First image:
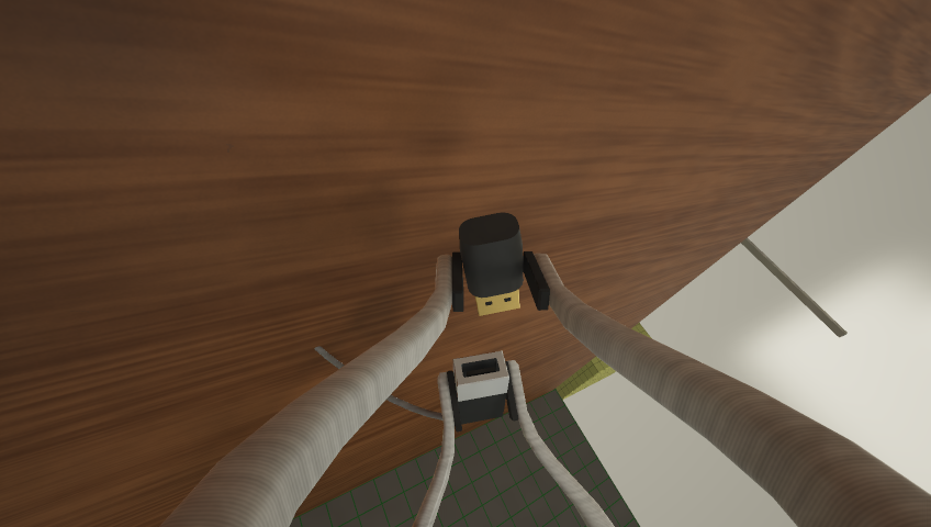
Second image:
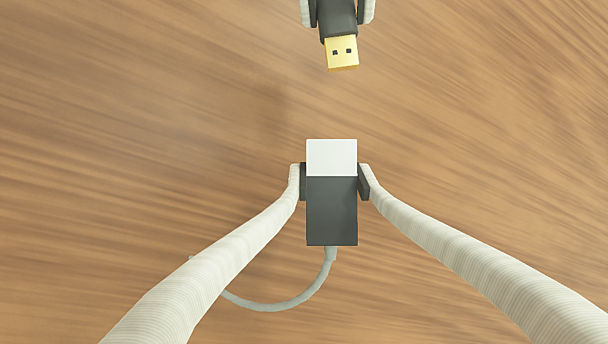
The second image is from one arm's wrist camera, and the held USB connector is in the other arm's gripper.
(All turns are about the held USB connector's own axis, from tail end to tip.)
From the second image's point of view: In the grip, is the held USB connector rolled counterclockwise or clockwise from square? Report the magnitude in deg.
7° clockwise
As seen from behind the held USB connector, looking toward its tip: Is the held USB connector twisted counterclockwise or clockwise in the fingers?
counterclockwise
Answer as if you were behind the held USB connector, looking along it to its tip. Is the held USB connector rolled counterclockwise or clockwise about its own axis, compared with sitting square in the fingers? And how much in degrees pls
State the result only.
7° counterclockwise
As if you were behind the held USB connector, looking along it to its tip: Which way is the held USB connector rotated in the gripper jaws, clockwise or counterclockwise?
counterclockwise
